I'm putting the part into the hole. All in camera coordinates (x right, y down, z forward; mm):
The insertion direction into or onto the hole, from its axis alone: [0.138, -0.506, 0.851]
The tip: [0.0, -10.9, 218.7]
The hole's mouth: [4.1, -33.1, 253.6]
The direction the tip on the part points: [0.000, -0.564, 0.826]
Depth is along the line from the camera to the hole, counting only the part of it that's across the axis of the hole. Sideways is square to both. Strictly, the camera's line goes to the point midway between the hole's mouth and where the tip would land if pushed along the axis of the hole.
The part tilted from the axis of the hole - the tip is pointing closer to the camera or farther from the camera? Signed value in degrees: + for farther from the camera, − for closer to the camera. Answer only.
-1

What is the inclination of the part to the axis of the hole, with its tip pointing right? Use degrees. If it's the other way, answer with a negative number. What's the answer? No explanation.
-9

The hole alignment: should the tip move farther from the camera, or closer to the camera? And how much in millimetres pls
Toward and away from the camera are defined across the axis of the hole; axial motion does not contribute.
Closer, 1 mm

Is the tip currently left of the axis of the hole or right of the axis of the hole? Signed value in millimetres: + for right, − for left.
2
